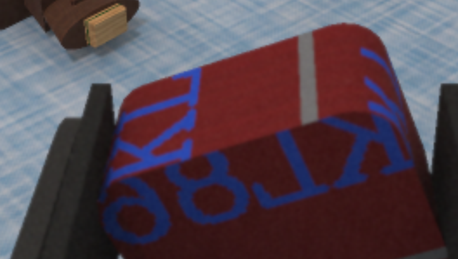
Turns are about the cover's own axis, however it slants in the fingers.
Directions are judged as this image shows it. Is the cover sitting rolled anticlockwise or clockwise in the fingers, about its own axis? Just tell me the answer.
anticlockwise

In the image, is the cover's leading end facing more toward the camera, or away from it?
away

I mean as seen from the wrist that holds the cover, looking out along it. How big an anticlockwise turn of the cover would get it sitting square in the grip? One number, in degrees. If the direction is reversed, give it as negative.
-21
